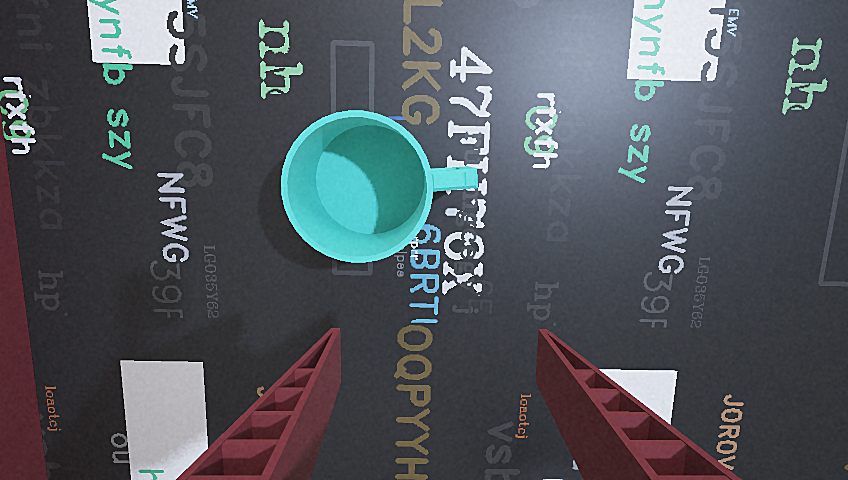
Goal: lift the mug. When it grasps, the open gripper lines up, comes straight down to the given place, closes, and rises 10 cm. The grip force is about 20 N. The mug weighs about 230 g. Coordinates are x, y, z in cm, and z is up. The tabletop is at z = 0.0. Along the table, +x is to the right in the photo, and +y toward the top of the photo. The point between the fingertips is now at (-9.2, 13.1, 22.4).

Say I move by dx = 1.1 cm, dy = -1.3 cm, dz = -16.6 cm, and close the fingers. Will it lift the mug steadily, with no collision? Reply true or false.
false
